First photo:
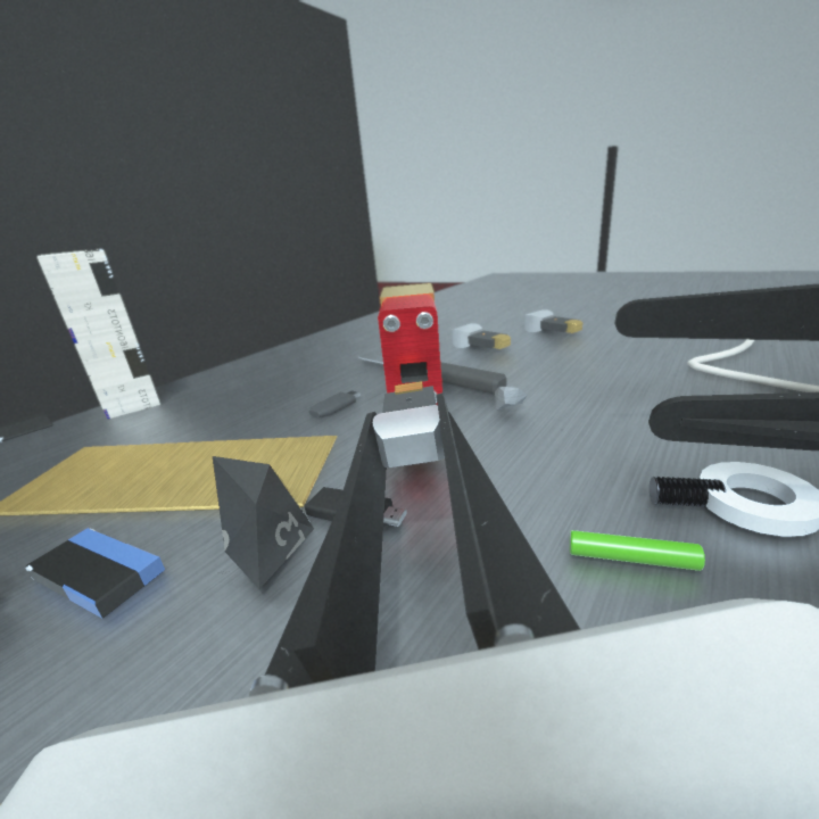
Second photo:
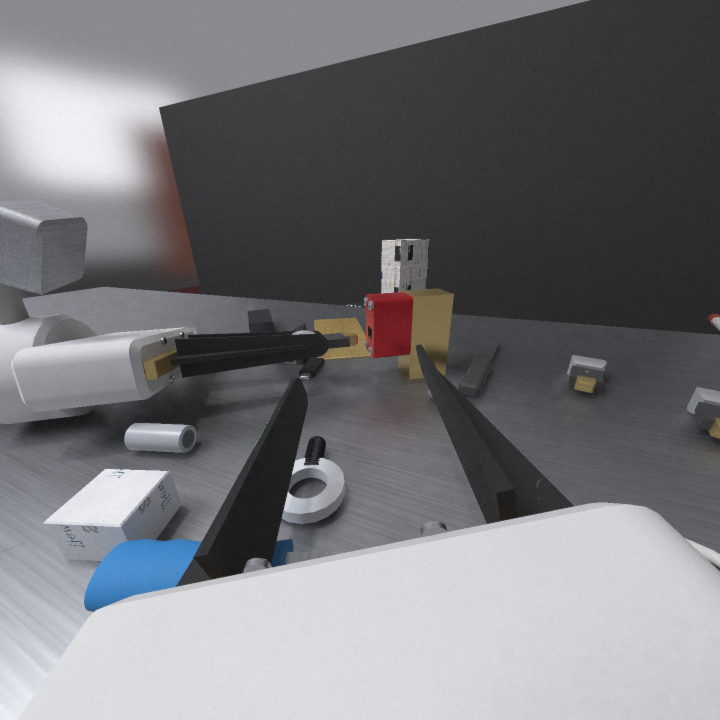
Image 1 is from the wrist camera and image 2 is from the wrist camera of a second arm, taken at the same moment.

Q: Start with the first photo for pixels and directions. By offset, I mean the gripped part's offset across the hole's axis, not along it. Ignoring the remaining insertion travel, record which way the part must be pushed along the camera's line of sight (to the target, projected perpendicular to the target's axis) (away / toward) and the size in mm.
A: Toward, 4.2 mm
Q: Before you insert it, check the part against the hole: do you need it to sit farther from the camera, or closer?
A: Closer
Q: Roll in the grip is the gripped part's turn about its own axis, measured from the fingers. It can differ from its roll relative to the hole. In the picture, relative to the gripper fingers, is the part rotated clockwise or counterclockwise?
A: It's rotated clockwise.
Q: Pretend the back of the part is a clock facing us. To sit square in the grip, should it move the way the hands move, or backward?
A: It should move backward, 7°.
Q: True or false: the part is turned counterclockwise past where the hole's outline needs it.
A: True
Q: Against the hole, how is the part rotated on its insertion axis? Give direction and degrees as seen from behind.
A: Anticlockwise 4°
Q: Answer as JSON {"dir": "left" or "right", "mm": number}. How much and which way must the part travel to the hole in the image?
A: {"dir": "right", "mm": 1.8}
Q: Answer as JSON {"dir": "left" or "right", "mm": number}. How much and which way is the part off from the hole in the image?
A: {"dir": "left", "mm": 1.8}
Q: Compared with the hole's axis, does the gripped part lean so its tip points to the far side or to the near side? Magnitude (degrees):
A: 0°
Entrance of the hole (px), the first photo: (413, 372)
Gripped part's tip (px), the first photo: (410, 390)
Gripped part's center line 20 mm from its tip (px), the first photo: (410, 410)
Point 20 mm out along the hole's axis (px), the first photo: (414, 389)
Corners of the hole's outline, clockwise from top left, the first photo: (399, 363), (426, 361), (428, 381), (401, 383)
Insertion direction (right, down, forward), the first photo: [-0.01, -0.42, 0.91]
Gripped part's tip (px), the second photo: (356, 338)
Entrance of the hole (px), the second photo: (369, 333)
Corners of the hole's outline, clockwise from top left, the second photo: (367, 325), (371, 329), (371, 341), (368, 336)
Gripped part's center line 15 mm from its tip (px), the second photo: (337, 340)
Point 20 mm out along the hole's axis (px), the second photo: (344, 335)
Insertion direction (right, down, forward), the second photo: [0.97, -0.11, 0.20]
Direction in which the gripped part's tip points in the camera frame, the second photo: [0.97, -0.11, 0.20]
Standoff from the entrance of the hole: 10.1 mm
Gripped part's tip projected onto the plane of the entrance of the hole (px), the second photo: (369, 337)
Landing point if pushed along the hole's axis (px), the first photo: (410, 381)
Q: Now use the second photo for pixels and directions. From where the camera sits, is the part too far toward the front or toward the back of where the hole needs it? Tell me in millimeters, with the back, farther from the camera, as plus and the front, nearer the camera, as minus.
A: +3.3 mm
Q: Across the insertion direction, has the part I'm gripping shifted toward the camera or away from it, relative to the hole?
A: It has shifted away from the camera.
